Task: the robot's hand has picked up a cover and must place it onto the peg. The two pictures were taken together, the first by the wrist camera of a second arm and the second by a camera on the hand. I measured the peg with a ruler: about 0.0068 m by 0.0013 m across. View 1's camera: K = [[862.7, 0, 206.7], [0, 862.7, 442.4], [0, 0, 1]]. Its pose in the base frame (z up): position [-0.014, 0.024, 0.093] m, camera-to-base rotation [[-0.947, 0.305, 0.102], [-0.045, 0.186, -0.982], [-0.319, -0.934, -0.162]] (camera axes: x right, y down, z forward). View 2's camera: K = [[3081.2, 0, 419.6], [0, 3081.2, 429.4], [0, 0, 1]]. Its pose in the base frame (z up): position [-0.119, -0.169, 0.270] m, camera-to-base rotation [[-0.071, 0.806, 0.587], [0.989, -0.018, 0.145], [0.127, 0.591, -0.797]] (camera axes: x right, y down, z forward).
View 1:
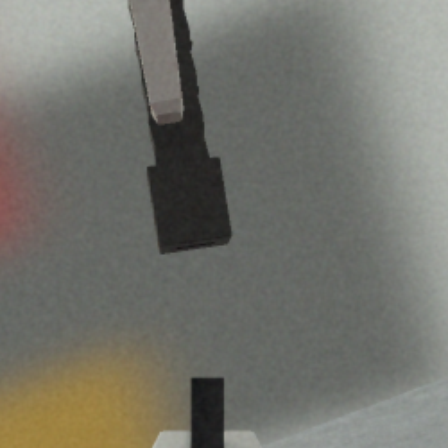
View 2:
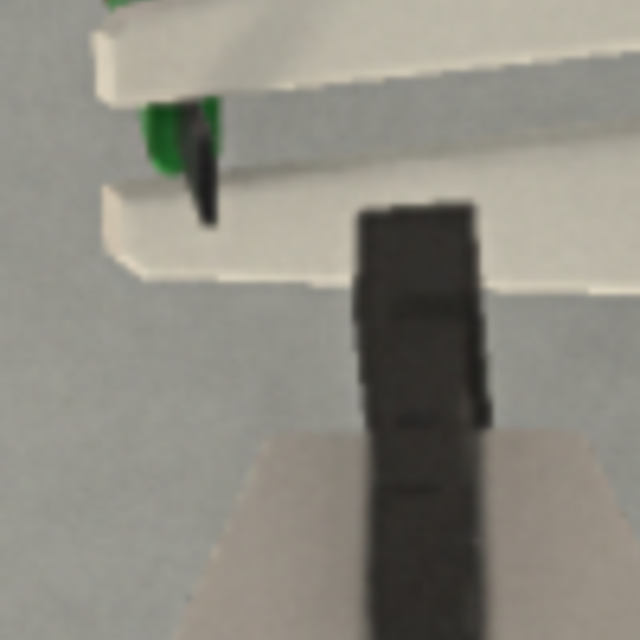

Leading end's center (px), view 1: (195, 245)
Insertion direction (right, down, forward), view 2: [-0.14, -0.30, 0.94]
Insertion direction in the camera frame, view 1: [0.00, 0.98, 0.19]
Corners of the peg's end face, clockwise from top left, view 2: (197, 138), (215, 137), (218, 227), (201, 228)
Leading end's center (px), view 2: (423, 295)
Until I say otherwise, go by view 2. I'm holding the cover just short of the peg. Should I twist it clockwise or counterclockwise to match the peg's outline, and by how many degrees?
Clockwise, 5 degrees.
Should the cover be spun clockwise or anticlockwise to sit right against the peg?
clockwise
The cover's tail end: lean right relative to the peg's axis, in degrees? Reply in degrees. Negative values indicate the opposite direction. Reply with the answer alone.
-8
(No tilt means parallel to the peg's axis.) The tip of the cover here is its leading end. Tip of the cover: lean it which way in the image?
Left
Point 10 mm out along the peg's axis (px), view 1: (207, 328)
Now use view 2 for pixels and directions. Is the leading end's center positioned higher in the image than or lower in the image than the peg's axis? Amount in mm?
2.0 mm lower
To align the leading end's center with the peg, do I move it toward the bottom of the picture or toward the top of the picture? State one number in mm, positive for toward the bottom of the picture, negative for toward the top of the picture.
-2.0
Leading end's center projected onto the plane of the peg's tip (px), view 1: (195, 384)
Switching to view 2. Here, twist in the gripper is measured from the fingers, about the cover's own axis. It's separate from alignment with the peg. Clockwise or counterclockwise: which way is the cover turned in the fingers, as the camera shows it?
counterclockwise
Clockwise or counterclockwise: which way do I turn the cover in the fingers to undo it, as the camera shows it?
clockwise
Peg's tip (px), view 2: (208, 183)
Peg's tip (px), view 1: (207, 377)
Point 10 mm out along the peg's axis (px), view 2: (219, 215)
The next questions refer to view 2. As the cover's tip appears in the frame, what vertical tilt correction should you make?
Tip tilted down
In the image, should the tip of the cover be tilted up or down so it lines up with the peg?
down
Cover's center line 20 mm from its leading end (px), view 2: (424, 433)
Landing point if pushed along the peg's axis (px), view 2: (373, 203)
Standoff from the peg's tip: 25.8 mm
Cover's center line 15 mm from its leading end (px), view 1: (182, 164)
